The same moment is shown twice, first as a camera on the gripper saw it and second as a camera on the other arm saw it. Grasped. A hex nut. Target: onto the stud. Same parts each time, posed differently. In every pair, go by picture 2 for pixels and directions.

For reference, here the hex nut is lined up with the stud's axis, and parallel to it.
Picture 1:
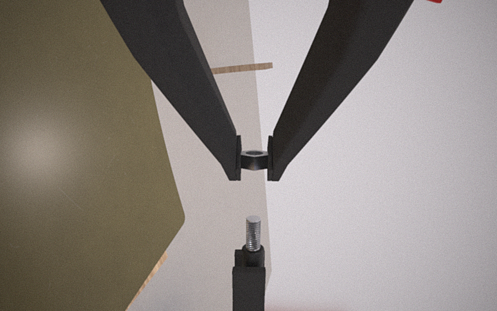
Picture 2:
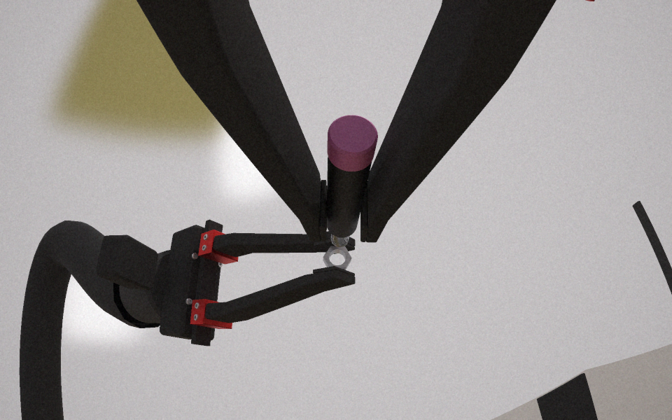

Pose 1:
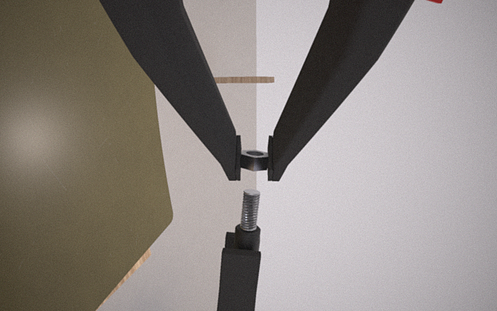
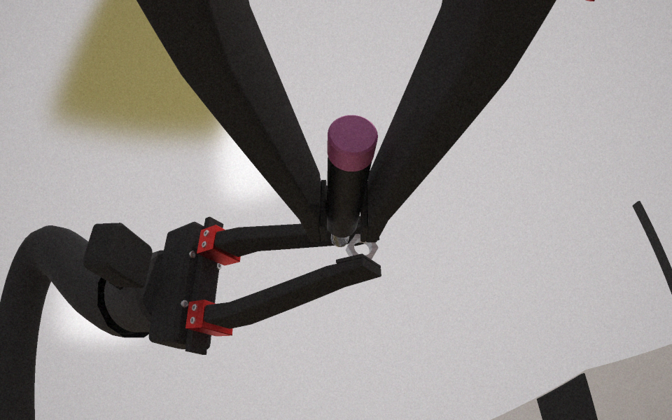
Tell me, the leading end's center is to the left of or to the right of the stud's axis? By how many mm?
11.1 mm right

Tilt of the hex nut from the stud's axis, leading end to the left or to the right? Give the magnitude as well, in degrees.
5° right
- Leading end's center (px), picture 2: (363, 246)

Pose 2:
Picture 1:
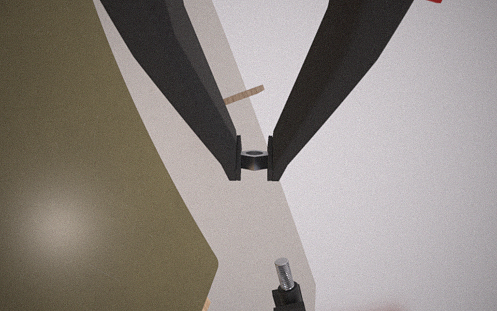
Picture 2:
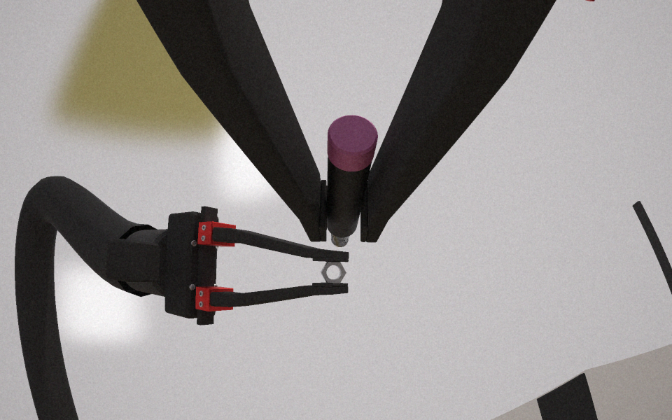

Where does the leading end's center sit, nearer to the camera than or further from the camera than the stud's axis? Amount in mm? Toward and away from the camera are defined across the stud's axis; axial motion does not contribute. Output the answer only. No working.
1.2 mm nearer

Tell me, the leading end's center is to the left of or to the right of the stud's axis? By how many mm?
0.9 mm left

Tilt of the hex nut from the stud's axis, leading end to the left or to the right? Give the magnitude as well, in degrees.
6° right
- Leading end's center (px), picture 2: (333, 272)

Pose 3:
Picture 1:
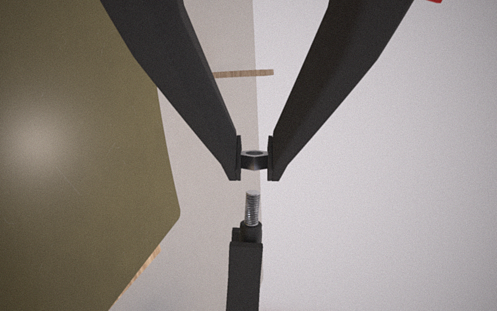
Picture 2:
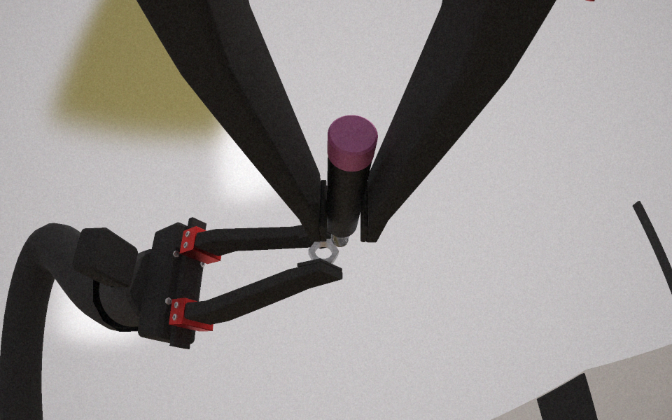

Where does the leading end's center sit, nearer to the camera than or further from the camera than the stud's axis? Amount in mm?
0.6 mm nearer

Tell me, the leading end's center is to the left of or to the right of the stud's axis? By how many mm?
7.0 mm left

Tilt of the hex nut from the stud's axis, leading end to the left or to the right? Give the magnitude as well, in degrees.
1° right
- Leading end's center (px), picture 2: (323, 250)

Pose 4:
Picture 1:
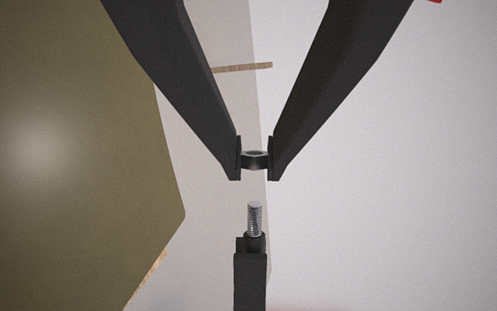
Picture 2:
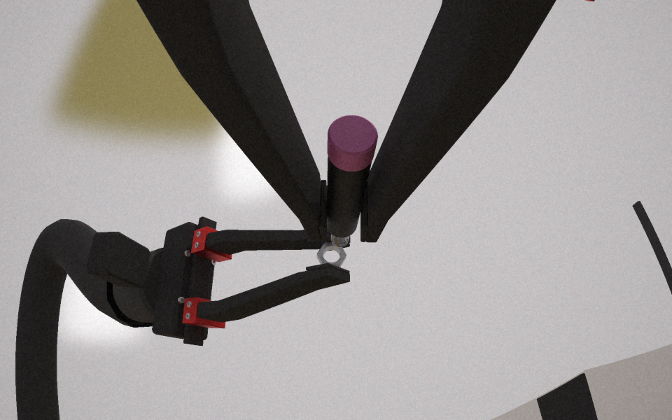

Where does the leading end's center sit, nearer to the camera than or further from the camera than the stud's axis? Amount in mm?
0.8 mm nearer

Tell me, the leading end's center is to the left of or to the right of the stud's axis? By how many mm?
3.1 mm left

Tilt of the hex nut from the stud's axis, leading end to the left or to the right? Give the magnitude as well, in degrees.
0°
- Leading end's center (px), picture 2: (331, 254)

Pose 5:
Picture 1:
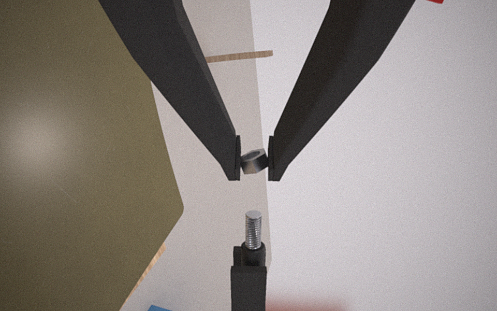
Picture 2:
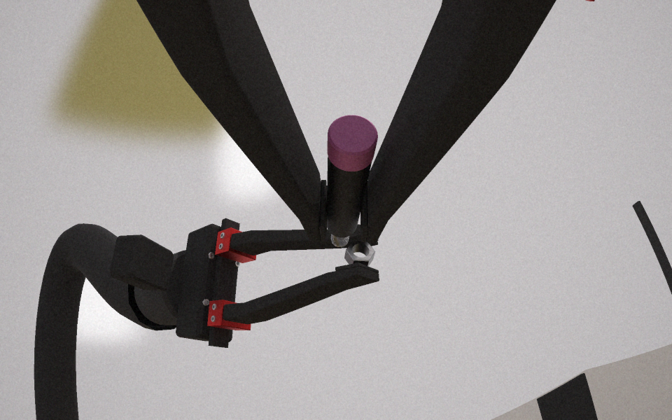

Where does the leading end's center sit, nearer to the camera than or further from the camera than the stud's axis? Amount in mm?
3.5 mm further

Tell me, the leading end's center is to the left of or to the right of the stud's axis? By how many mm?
10.7 mm right
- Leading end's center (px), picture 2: (360, 250)
